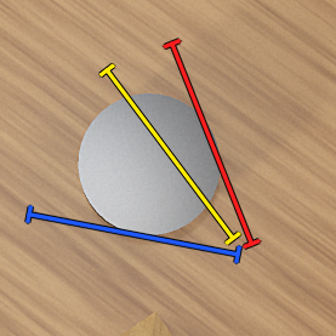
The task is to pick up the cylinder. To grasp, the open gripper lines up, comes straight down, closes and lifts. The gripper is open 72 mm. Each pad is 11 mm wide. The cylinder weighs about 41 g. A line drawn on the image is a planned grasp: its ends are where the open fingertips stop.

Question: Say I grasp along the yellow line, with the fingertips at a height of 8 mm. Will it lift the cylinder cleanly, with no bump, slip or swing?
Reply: Yes.
